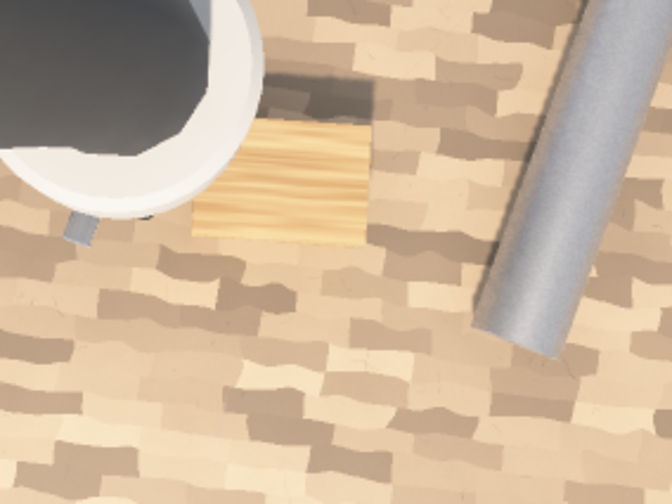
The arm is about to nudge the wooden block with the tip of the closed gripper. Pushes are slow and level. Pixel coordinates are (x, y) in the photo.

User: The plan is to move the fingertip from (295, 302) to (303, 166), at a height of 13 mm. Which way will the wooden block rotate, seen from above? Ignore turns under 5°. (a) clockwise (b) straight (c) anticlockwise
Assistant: c
